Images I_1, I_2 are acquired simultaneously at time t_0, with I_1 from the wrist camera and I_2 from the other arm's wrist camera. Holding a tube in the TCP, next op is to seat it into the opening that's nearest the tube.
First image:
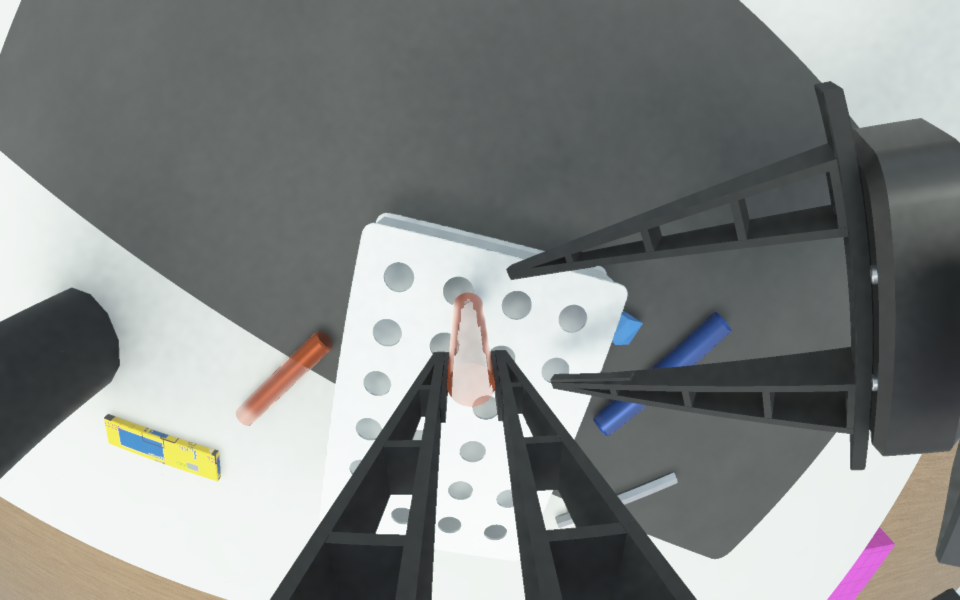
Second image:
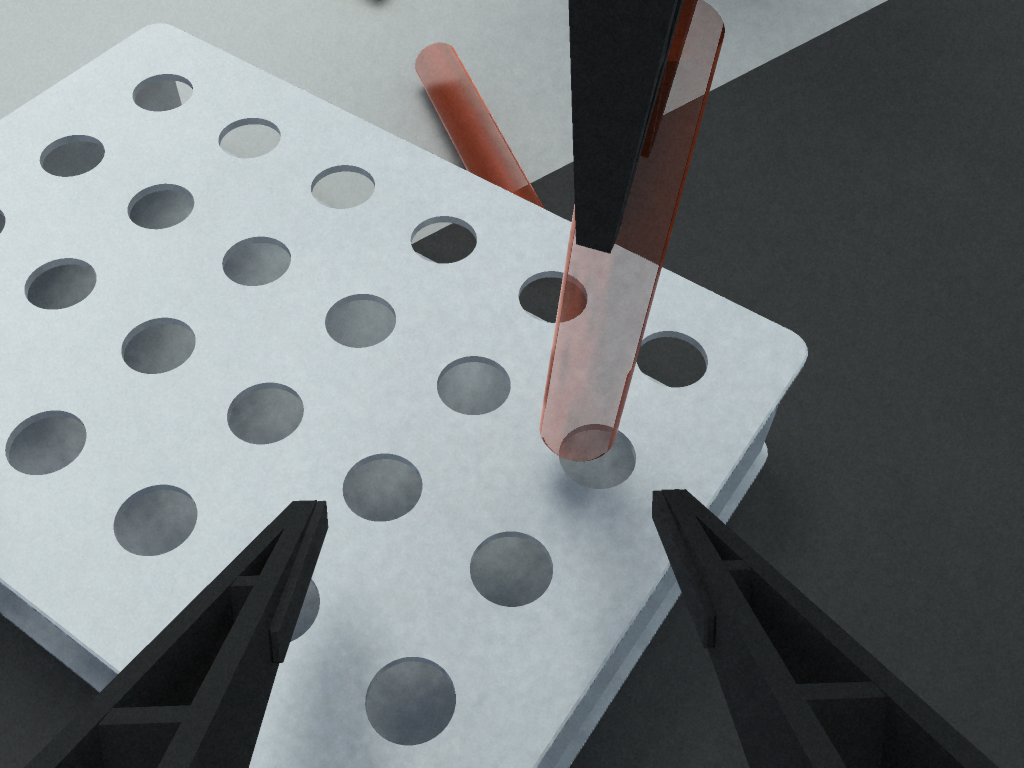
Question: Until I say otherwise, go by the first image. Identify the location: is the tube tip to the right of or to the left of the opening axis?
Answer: Right

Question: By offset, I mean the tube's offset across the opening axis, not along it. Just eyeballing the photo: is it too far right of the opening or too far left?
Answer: It's too far right.

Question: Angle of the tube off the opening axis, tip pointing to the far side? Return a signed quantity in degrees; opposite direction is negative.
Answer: +3

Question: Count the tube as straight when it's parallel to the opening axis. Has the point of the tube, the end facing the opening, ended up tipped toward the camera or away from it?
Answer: Away from it

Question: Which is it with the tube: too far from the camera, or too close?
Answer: Too far from the camera, 3.2 mm.
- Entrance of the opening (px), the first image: (458, 291)
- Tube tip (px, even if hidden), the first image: (468, 306)
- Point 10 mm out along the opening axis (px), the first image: (457, 298)
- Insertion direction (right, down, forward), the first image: [-0.03, -0.30, 0.95]
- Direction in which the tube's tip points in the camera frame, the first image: [-0.03, -0.25, 0.97]
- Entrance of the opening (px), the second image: (597, 455)
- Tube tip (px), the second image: (577, 431)
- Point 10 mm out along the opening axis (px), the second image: (602, 423)
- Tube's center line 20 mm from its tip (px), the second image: (592, 358)
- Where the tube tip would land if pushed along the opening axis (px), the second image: (572, 469)
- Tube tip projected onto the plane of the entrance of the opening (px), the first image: (468, 298)
